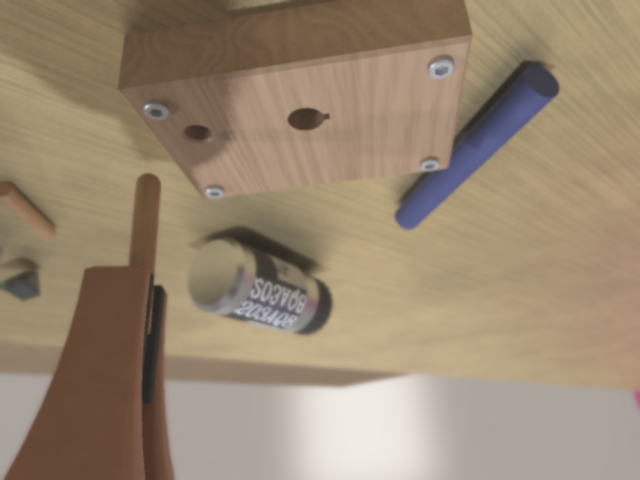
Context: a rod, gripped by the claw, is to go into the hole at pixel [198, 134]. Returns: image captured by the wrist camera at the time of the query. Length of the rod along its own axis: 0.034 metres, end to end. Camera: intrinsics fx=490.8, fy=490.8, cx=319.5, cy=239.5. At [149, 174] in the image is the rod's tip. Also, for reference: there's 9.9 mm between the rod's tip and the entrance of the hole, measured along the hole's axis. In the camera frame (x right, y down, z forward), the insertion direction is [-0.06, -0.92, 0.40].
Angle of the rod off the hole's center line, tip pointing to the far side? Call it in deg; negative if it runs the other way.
0
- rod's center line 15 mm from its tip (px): [143, 239]
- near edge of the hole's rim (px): [199, 126]
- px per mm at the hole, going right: 4.7
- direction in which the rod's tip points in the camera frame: [-0.06, -0.92, 0.40]
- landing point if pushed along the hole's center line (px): [152, 136]
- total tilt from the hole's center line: 0 deg
